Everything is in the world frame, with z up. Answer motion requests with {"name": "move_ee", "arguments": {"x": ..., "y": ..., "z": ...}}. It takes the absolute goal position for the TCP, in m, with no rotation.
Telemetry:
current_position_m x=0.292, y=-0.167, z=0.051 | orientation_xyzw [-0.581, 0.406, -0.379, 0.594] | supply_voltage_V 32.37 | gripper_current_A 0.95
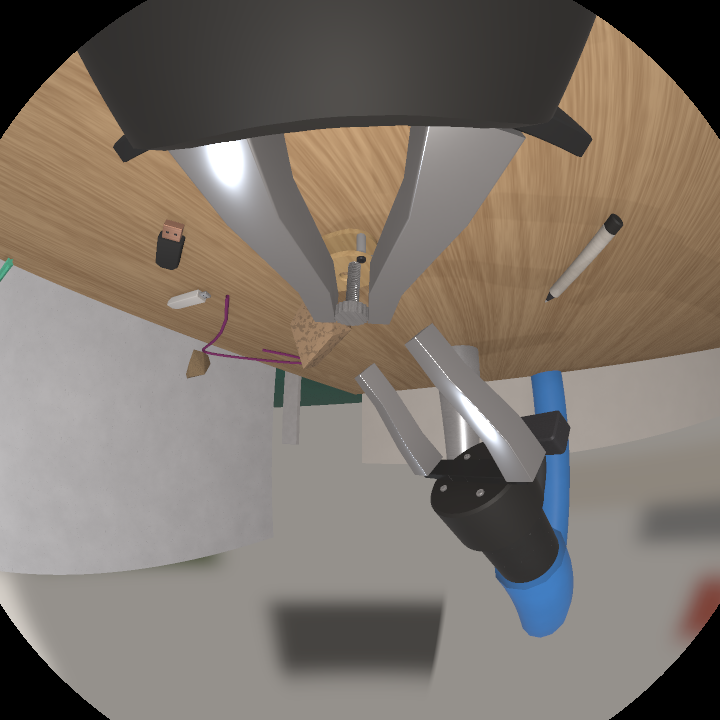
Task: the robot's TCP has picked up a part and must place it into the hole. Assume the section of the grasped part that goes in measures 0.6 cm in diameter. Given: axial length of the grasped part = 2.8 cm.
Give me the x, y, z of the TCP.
x=0.292, y=-0.167, z=0.051
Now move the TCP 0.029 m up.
{"name": "move_ee", "arguments": {"x": 0.292, "y": -0.167, "z": 0.080}}
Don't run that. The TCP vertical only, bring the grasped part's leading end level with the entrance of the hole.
{"name": "move_ee", "arguments": {"x": 0.292, "y": -0.167, "z": 0.040}}
